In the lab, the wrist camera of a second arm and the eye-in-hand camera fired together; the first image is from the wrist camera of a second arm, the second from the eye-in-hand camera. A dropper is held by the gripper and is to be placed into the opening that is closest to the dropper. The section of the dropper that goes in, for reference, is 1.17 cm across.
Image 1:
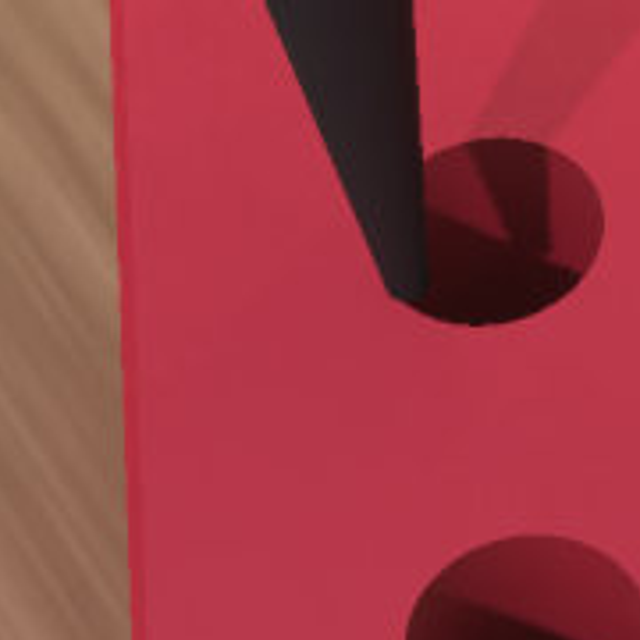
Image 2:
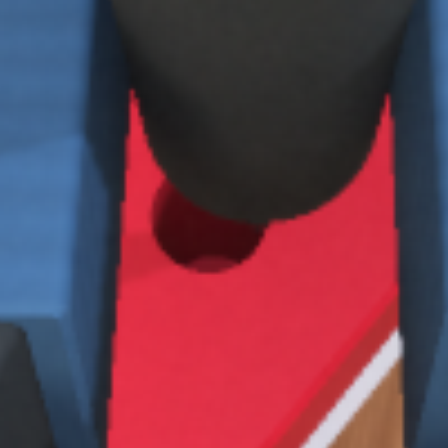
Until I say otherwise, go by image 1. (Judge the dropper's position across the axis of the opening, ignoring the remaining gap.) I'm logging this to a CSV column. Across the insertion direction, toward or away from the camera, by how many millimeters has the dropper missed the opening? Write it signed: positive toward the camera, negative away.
2
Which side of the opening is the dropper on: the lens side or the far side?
the lens side
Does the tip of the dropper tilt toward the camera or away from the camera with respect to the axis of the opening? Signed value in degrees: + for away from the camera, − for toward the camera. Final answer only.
-3
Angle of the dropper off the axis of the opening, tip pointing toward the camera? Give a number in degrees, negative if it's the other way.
+3
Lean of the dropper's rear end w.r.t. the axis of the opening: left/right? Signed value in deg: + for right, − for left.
-1
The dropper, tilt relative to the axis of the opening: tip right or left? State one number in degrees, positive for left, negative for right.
-1
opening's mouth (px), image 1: [488, 230]
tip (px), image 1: [407, 283]
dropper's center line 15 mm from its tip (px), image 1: [360, 82]
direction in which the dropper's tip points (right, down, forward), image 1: [0.20, 0.46, 0.86]
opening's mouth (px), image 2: [209, 215]
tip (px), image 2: [259, 221]
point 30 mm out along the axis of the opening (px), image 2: [205, 126]
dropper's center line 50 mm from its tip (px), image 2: [261, 86]
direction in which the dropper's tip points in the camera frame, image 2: [-0.01, 0.35, 0.94]
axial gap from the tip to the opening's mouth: 0 mm
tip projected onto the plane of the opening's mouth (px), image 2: [259, 221]
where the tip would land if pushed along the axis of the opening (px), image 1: [408, 286]
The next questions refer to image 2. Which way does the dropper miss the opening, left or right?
right
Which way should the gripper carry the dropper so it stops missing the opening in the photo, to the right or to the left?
It should carry it to the left.
